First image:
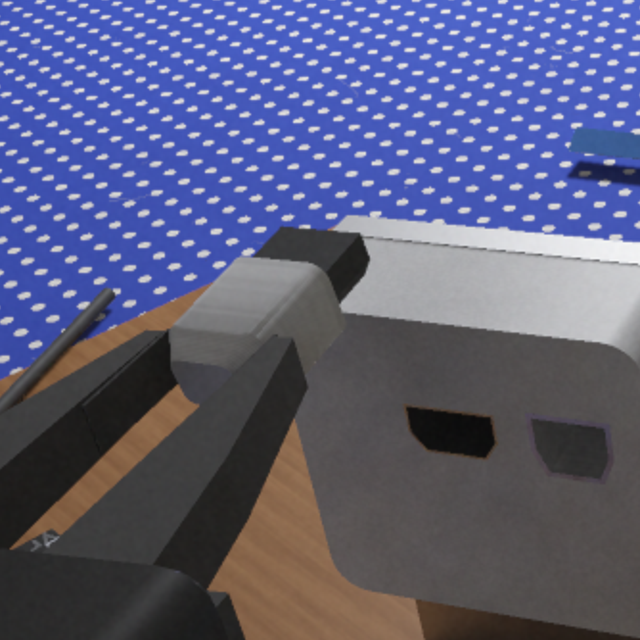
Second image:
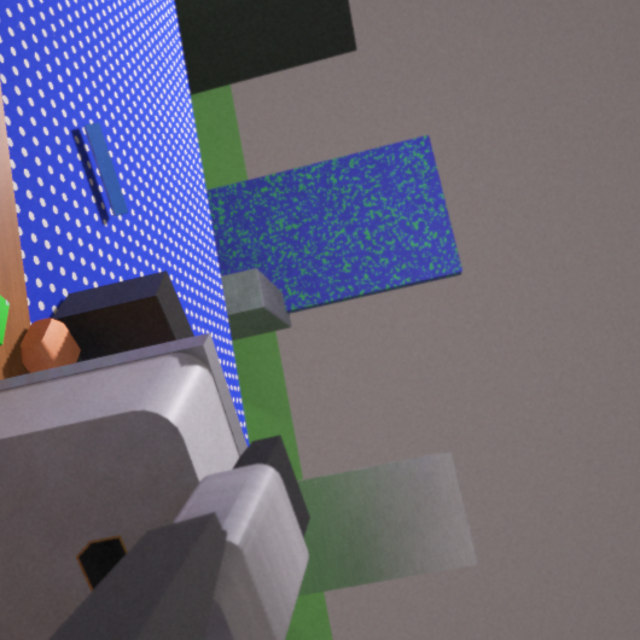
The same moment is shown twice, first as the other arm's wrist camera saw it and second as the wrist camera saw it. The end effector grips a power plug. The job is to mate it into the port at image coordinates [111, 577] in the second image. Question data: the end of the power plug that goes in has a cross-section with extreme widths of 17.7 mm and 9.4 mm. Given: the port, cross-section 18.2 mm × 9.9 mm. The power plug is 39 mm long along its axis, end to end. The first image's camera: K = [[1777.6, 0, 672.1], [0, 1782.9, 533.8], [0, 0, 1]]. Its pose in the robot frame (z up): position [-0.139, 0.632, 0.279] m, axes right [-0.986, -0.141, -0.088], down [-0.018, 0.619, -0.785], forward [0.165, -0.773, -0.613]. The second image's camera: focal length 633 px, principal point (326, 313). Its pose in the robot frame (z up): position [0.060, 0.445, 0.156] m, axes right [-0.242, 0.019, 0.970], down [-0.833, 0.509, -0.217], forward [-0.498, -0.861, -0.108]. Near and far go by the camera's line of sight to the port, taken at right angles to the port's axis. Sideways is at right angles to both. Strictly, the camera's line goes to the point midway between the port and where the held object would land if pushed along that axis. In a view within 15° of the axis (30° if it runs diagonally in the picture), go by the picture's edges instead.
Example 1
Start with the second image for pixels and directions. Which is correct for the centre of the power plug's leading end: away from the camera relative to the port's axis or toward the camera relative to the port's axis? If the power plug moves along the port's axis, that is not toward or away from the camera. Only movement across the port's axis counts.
toward
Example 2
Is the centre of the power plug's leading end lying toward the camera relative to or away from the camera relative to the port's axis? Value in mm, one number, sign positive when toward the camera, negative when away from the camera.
35.9
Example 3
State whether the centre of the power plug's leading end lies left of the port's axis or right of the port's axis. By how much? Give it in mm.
right, 23.3 mm
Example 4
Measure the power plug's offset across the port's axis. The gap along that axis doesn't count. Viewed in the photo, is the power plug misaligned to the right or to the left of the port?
Right
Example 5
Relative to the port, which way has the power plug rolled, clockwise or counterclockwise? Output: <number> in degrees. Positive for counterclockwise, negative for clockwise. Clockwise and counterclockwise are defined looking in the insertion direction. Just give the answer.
4
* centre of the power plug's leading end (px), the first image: (329, 250)
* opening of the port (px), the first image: (452, 432)
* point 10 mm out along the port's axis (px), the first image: (429, 462)
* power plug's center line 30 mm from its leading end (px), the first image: (238, 351)
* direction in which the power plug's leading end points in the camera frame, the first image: [0.40, -0.67, 0.62]
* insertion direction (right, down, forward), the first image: [0.34, -0.60, 0.72]
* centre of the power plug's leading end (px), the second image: (272, 480)
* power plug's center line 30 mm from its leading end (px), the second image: (222, 590)
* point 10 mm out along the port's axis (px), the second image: (93, 615)
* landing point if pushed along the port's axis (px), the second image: (274, 473)
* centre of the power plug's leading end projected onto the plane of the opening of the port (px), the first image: (335, 244)
